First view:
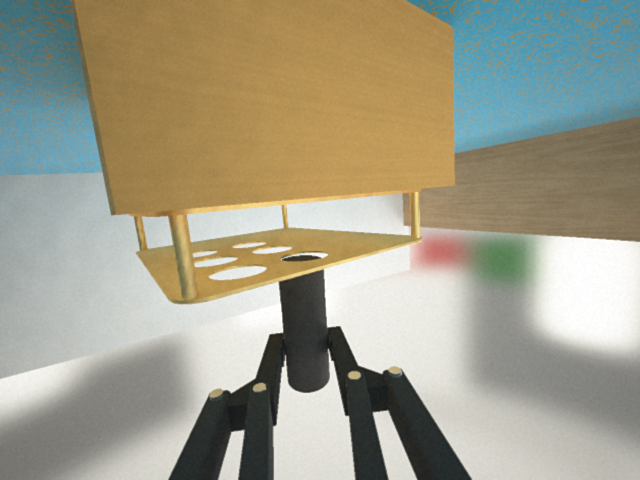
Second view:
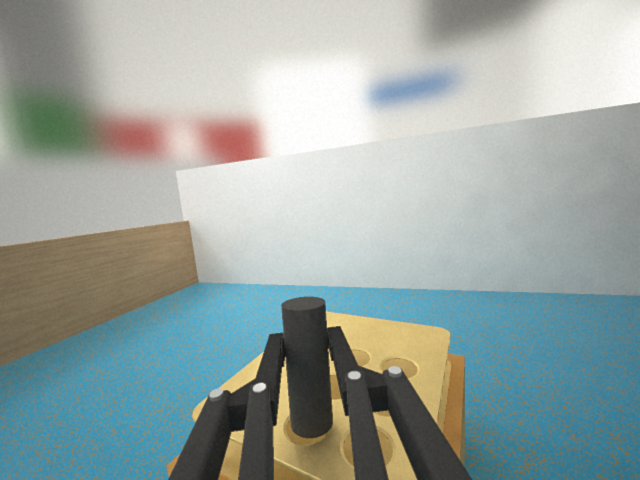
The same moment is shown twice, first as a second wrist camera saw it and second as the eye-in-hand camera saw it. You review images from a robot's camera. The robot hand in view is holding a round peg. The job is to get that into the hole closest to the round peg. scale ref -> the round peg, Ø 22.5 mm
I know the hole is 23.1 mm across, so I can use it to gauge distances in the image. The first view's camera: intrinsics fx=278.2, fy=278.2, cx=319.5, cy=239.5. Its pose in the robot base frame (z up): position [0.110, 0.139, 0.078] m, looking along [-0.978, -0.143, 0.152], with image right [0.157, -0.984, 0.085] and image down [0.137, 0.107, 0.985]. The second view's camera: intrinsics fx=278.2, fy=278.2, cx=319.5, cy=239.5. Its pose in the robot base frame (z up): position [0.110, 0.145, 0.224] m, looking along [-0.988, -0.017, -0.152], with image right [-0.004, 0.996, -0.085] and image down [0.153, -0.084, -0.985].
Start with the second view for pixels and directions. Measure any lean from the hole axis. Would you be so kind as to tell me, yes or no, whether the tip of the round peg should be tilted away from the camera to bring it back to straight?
Yes
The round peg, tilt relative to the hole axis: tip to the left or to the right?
Left
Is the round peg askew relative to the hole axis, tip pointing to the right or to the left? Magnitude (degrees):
2 degrees left
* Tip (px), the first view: [300, 261]
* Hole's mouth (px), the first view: [304, 258]
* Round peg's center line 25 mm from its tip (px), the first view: [303, 309]
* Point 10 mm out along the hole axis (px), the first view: [306, 279]
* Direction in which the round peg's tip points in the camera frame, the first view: [-0.05, -0.97, -0.22]
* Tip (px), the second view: [311, 421]
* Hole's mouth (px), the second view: [307, 423]
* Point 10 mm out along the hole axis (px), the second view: [306, 406]
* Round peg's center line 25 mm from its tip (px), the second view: [308, 376]
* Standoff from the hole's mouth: 1.0 mm
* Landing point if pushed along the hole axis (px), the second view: [312, 423]
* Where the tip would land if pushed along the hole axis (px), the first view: [300, 259]
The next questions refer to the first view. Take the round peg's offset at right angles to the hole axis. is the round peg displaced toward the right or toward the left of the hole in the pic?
toward the left
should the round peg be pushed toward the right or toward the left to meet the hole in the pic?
toward the right
